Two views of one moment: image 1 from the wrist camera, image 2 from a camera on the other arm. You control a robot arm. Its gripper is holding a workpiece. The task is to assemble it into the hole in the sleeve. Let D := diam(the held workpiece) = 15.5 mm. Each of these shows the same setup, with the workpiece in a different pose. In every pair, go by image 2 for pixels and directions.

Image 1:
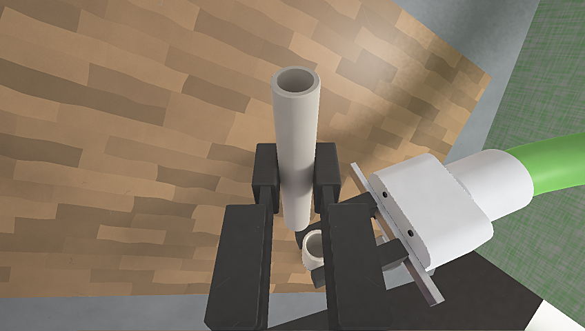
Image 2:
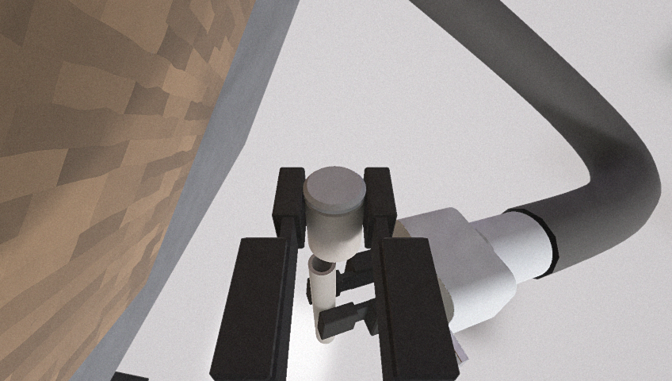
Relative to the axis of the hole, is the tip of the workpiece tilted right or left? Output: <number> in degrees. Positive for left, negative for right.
0
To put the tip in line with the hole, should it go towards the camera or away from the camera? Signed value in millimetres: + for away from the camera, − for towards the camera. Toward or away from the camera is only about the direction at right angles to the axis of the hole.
-14.0
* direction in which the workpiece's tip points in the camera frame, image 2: [0.00, -0.71, -0.70]
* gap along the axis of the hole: 40.1 mm

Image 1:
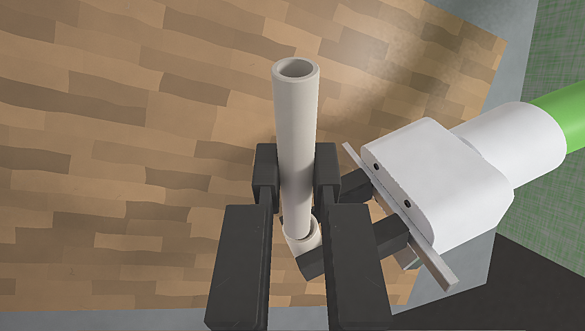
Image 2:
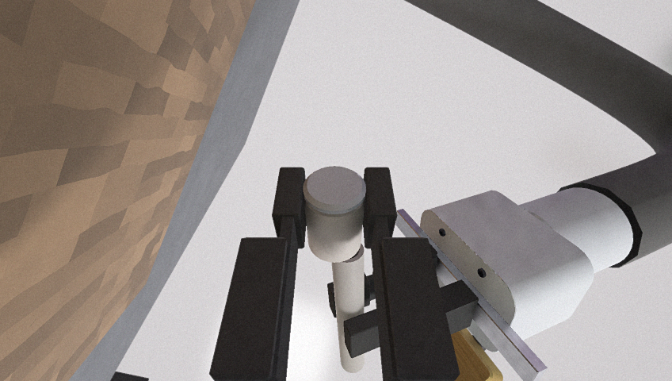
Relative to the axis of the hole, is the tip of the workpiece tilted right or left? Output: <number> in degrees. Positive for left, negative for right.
4
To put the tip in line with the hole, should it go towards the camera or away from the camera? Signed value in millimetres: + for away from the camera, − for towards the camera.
-2.4
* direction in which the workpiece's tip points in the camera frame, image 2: [-0.06, -0.82, -0.57]
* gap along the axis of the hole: 10.5 mm

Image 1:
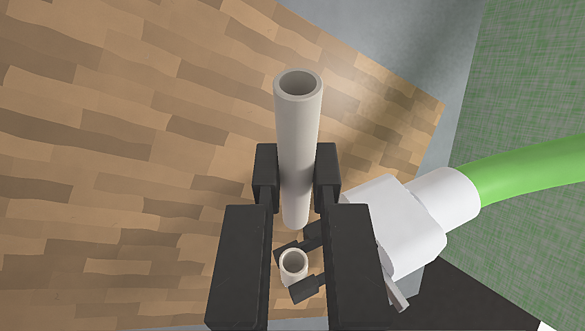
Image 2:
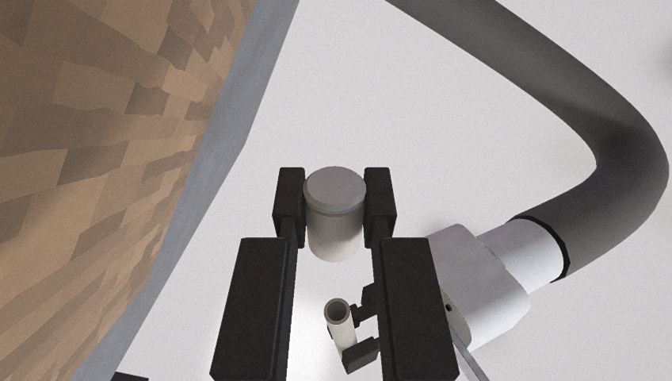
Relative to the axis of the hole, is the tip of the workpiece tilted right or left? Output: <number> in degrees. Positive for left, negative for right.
7
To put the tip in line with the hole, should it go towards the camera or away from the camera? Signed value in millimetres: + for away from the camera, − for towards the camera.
1.7
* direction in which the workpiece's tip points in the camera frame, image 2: [-0.12, -0.68, -0.72]
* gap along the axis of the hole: 66.1 mm

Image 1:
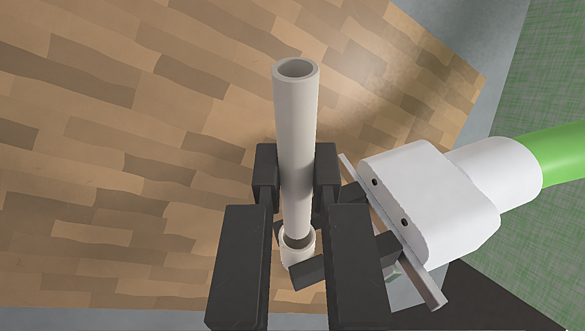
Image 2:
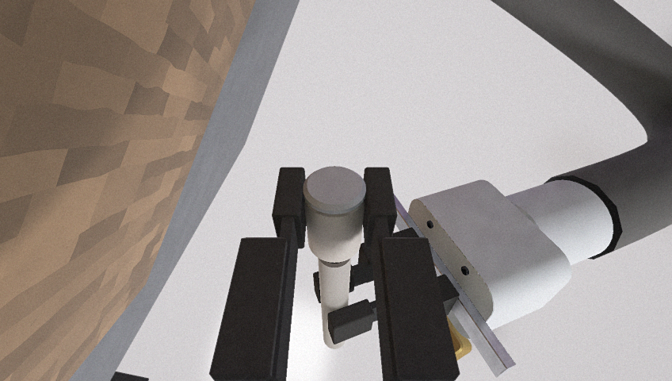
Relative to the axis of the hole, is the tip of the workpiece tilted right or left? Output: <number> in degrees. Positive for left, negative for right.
0
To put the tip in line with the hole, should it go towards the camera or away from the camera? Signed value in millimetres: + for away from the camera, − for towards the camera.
0.0
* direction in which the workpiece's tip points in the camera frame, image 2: [0.00, -0.71, -0.70]
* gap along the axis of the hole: 9.6 mm

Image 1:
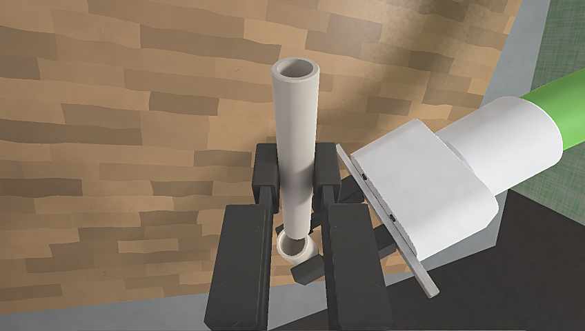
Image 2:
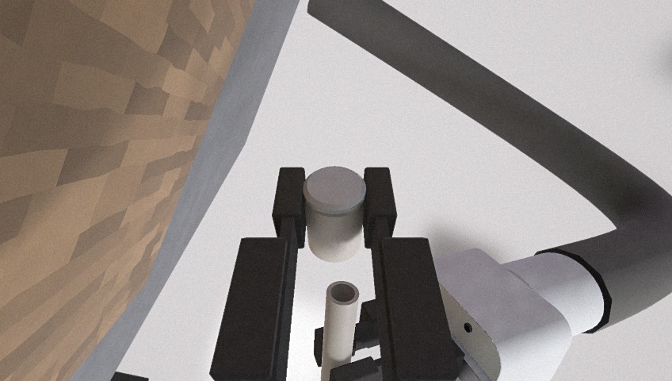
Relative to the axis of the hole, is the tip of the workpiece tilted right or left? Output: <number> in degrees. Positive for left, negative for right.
-3
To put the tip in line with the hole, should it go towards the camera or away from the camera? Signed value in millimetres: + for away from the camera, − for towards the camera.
10.5
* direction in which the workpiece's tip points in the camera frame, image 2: [0.06, -0.90, -0.43]
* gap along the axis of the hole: 26.6 mm
